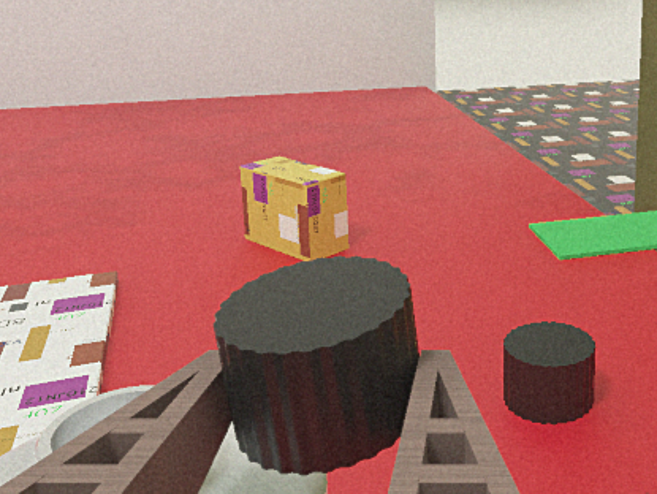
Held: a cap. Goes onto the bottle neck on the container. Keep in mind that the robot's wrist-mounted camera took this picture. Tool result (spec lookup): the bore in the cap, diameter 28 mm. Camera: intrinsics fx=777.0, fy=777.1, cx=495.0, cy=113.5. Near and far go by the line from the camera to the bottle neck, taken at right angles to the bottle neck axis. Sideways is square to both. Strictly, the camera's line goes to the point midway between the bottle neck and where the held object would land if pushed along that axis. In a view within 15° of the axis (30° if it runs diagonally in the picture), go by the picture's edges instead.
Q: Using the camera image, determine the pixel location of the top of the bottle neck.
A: (121, 424)
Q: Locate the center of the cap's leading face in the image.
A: (332, 409)
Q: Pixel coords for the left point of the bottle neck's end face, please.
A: (38, 441)
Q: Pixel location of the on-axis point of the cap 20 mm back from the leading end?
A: (315, 304)
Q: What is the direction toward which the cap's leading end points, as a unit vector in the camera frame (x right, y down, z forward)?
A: [0.08, 0.96, 0.26]
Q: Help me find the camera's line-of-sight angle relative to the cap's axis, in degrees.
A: 56 degrees
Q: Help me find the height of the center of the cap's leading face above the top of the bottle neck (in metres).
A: 0.0039 m
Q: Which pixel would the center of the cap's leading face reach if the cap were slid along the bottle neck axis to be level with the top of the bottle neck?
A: (333, 429)
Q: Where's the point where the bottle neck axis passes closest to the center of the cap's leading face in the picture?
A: (118, 405)
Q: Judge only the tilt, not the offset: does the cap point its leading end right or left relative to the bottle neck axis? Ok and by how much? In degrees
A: right, 6 degrees
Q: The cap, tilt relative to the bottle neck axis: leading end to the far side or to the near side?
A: far side
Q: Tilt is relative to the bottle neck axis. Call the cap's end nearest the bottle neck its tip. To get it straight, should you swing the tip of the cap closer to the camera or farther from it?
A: closer
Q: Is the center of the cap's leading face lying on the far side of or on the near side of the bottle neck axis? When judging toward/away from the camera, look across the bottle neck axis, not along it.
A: near side
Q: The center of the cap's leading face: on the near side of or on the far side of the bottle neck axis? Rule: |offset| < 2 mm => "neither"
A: near side
